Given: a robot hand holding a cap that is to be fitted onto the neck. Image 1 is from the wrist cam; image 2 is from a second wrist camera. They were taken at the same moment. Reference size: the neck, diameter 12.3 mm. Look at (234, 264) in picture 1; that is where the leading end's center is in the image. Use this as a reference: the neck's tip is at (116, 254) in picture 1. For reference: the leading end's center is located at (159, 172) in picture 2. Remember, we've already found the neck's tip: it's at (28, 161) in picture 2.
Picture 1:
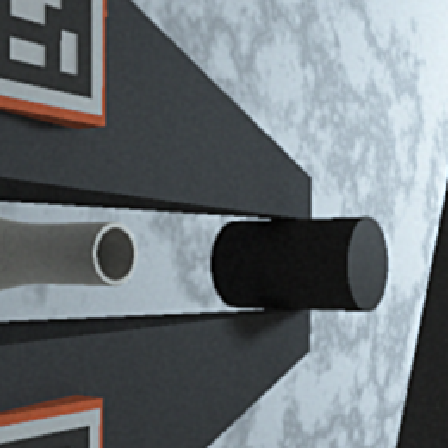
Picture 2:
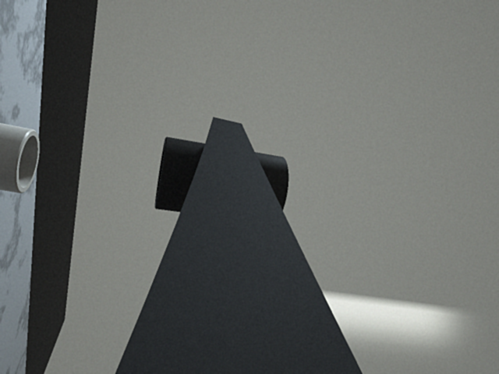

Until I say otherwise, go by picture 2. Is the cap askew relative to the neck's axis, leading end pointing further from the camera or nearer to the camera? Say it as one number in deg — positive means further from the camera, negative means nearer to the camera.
-1
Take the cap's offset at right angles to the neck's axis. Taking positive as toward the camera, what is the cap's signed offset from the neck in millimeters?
-4.4 mm
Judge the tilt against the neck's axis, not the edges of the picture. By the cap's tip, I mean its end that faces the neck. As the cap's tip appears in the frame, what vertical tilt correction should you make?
Tip tilted up
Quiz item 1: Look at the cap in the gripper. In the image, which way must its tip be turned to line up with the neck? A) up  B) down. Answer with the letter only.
A
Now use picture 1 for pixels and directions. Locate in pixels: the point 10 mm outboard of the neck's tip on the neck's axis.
(156, 254)
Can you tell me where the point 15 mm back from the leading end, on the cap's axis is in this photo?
(307, 264)
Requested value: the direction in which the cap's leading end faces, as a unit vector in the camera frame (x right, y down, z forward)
[-0.87, -0.01, 0.49]
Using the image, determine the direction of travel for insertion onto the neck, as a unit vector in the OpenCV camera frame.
[-0.85, -0.01, 0.52]
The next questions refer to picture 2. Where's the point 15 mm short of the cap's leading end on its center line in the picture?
(227, 182)
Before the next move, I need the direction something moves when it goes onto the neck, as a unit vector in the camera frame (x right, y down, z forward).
[-0.96, -0.18, -0.23]
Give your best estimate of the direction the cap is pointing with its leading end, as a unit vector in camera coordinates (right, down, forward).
[-0.96, -0.14, -0.25]
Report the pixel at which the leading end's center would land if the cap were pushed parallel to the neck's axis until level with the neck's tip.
(38, 150)
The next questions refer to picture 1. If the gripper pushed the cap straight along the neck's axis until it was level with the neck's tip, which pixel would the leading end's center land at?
(133, 263)
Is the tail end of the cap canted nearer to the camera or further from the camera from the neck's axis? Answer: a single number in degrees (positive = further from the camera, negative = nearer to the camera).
2
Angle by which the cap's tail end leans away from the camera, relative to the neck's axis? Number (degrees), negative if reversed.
2
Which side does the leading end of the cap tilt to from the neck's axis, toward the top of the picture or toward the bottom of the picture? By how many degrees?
0°
